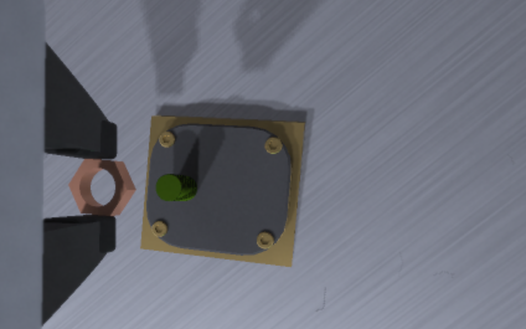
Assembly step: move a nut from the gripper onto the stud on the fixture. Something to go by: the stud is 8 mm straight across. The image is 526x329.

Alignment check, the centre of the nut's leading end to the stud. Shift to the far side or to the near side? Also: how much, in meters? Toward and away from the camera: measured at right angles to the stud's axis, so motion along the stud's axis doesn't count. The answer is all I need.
0.007 m to the near side
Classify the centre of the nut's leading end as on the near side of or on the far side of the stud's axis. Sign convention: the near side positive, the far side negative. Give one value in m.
-0.007
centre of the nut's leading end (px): (107, 187)
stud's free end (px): (168, 187)
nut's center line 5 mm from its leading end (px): (100, 187)
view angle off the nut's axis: 21°
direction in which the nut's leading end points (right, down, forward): [0.37, 0.00, 0.93]
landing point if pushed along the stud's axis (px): (143, 188)
